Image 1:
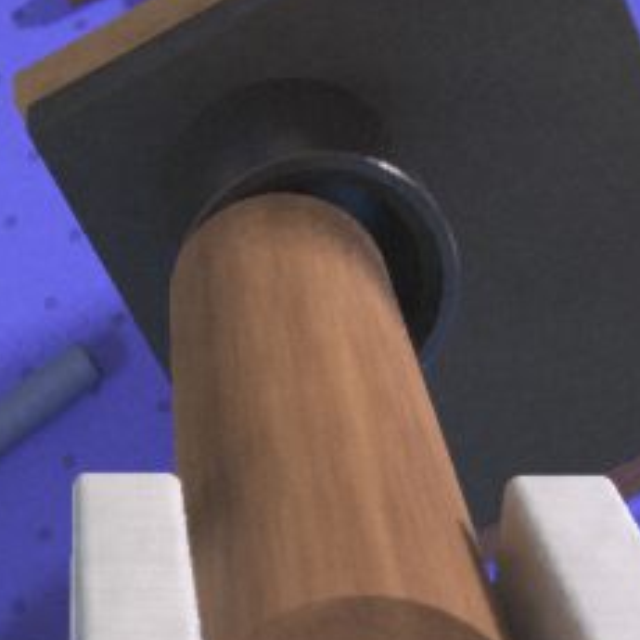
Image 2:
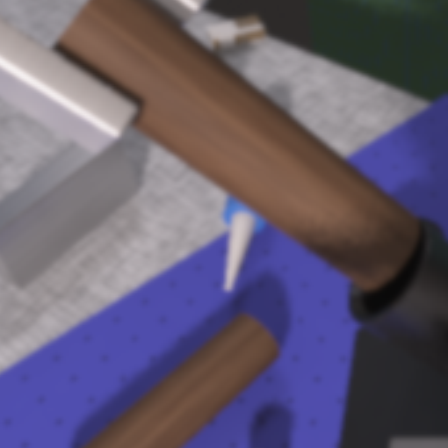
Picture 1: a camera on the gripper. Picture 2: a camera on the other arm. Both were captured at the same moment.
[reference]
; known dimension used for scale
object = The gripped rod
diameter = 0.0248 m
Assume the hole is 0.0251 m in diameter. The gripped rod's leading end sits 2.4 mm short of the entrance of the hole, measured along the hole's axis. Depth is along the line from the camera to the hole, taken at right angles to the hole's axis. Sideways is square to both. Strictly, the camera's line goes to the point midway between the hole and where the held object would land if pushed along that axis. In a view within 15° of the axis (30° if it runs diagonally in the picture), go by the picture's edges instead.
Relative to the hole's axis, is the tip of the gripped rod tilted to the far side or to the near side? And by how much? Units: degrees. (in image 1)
far side, 1°
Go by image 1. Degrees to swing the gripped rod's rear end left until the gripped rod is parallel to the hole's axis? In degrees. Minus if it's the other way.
-2
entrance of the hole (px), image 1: (316, 290)
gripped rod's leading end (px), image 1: (278, 298)
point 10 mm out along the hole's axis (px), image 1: (327, 322)
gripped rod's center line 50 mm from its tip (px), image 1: (312, 489)
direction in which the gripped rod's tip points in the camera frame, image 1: [0.07, -0.42, 0.90]
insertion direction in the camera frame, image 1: [0.02, -0.42, 0.91]
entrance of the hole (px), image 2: (386, 269)
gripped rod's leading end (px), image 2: (386, 250)
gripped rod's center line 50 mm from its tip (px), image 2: (237, 137)
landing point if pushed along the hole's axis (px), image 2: (393, 254)
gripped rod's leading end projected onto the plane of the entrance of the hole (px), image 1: (276, 291)
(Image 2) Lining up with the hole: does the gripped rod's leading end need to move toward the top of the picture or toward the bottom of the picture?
down
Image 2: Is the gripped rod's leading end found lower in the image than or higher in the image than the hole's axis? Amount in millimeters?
higher, 4.4 mm
